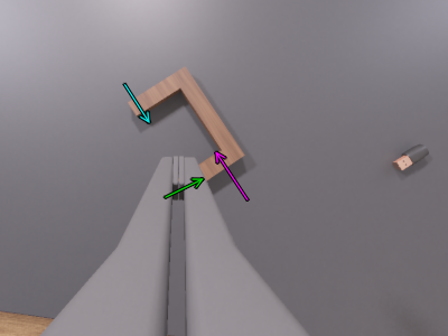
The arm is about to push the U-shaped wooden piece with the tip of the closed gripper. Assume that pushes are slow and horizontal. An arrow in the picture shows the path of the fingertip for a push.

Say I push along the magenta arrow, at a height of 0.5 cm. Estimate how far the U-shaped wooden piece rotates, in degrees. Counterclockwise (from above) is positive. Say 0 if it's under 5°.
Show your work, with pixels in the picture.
The push goes from (247, 199) to (216, 152).
In the picture, it goes mostly up.
The center of mass is at (193, 124).
The push's line passes through the center of mass.
Pushing up, through the center of mass, slides it with almost no turn.
Answer: 0
